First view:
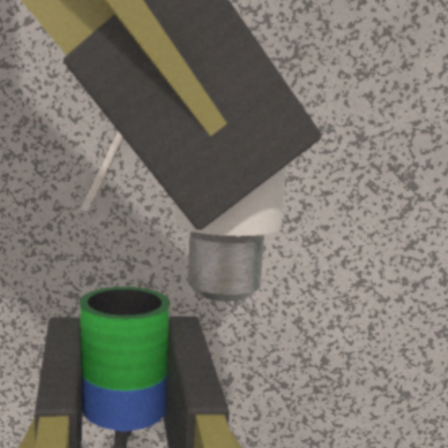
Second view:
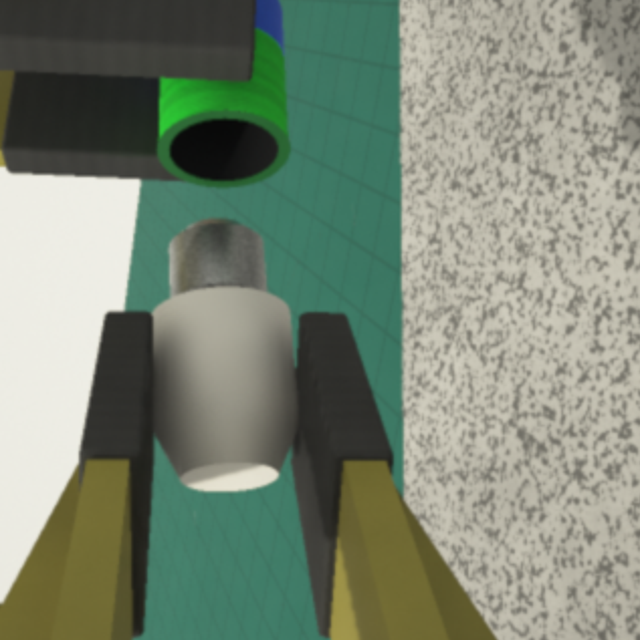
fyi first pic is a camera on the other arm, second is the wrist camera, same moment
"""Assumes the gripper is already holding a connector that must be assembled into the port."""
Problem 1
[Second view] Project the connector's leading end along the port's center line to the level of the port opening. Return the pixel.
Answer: (215, 224)
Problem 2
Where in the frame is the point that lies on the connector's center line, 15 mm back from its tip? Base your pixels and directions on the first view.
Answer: (227, 218)
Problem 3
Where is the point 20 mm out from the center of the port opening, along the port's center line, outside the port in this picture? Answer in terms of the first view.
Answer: (125, 202)
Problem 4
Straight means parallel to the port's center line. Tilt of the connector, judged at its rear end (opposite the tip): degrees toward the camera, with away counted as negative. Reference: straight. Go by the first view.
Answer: -3°
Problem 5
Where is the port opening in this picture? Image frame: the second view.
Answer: (223, 151)
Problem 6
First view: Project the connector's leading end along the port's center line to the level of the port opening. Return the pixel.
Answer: (222, 302)
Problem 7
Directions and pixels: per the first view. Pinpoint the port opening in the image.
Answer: (124, 301)
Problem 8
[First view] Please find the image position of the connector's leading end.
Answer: (223, 293)
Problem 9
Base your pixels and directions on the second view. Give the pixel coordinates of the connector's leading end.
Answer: (215, 235)
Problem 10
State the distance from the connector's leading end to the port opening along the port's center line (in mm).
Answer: 1.8 mm
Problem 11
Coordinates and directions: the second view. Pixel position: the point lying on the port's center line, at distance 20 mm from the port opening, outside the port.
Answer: (225, 281)
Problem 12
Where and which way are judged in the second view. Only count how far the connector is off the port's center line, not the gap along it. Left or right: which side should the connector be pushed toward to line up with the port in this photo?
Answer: right
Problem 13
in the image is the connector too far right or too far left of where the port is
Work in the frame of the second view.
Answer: too far left
